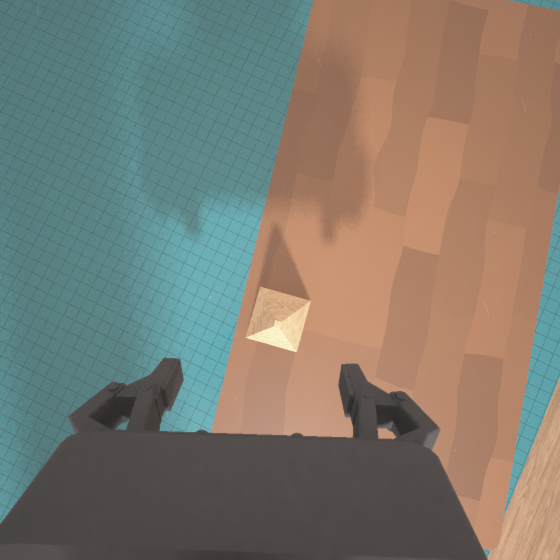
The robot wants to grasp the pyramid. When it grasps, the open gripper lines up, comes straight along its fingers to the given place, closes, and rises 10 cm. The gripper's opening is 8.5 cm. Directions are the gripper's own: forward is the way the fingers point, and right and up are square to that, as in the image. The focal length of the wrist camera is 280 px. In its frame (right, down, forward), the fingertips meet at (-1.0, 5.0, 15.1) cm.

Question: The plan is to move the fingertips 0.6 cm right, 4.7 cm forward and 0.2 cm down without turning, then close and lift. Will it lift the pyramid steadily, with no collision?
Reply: Yes

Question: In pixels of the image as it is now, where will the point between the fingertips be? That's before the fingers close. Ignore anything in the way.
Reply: (274, 324)

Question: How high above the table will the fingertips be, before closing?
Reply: 1.7 cm

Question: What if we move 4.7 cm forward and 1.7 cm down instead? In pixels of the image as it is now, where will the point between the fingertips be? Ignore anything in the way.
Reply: (266, 341)

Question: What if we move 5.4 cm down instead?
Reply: (261, 436)
